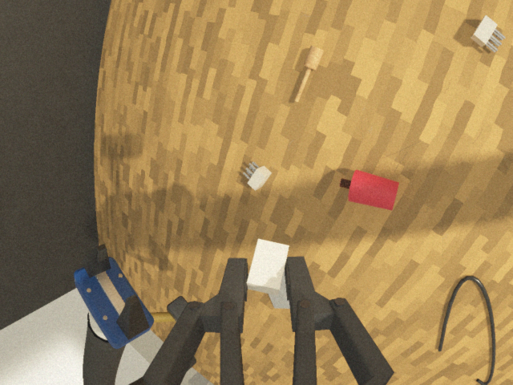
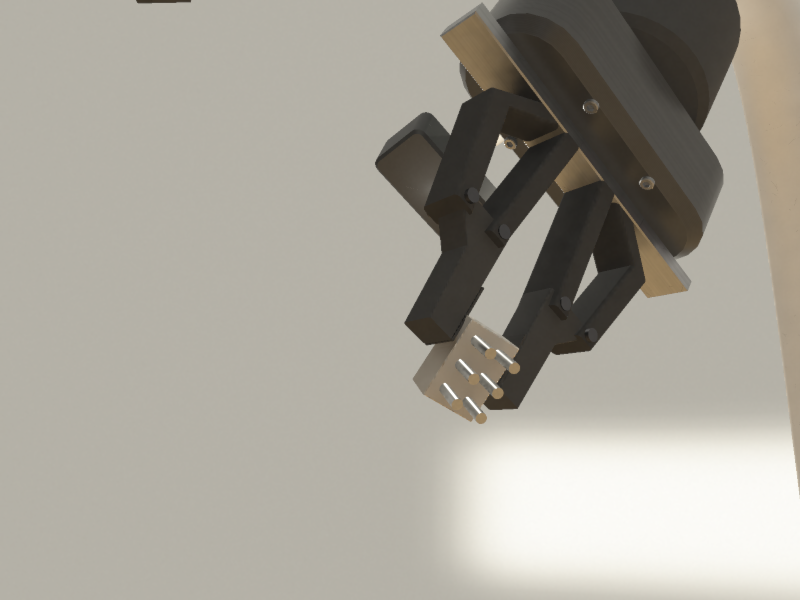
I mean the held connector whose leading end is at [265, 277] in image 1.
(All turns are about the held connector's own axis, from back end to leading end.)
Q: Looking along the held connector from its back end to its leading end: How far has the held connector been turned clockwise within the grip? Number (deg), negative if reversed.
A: 14

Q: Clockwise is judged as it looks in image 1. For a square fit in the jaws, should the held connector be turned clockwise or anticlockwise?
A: anticlockwise

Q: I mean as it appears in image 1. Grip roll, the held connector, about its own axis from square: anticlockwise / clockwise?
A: clockwise

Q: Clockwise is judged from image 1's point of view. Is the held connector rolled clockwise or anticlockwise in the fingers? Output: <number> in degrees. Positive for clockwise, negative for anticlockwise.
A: 14
